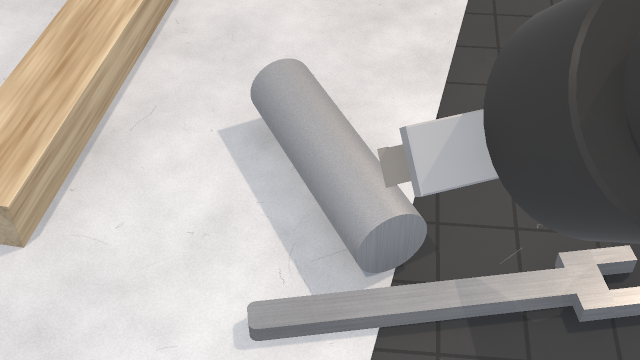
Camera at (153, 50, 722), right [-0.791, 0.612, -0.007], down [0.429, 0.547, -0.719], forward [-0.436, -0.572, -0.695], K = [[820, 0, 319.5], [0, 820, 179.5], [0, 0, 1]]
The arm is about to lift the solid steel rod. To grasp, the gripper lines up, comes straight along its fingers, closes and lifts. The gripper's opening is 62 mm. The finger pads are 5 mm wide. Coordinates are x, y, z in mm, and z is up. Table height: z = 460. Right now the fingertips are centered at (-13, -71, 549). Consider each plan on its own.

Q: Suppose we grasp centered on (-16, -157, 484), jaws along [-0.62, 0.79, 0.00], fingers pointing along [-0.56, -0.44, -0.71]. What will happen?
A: It slips out of the fingers as they lift.

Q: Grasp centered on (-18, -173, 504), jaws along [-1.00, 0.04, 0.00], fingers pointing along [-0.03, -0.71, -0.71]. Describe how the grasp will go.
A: The fingers miss it, and close on air.

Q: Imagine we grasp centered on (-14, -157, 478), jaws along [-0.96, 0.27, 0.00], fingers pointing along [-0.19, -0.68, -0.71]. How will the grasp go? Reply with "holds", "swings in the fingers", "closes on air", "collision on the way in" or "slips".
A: holds

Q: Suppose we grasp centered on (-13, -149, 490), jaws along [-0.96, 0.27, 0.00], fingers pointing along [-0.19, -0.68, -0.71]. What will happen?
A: It slips out of the fingers as they lift.

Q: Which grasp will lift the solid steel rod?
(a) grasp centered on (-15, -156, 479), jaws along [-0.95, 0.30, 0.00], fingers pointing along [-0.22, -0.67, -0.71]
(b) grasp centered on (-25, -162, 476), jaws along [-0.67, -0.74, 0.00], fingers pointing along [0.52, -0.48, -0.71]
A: (a)
